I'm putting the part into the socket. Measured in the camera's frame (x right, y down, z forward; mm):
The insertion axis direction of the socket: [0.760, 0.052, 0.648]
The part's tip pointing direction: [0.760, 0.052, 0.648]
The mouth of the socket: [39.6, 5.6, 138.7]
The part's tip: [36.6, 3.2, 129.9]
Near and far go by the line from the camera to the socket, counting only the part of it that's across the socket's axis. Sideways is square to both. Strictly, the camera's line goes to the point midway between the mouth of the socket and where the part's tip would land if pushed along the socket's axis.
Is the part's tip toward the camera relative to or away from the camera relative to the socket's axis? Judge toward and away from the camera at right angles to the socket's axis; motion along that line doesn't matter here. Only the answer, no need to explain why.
Toward

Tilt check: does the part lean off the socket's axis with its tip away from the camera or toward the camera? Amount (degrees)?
0°

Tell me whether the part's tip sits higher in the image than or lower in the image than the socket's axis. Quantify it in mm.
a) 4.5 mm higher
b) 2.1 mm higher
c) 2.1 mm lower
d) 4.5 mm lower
b
